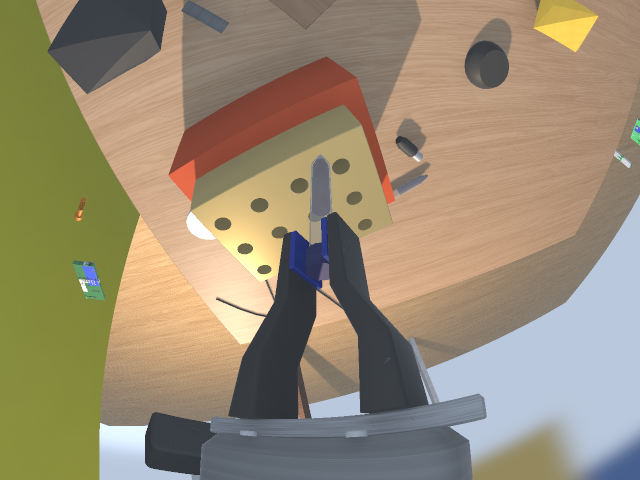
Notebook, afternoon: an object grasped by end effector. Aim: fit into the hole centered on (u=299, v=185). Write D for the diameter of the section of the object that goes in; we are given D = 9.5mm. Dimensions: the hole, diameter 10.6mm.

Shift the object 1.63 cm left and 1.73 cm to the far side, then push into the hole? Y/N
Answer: No. Tilt the object's back end 14 deg right and 2 deg to the near side, pivoting on its tip. Then make that move, and guide it straight in.
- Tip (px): [320, 156]
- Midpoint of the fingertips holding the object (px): [321, 236]
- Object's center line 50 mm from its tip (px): [321, 228]
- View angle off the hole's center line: 36 deg
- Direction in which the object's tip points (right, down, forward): [0.00, -0.79, 0.62]
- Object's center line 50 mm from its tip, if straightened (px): [348, 217]
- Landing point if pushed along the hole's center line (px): [317, 151]
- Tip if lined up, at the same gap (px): [301, 191]
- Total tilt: 14 deg
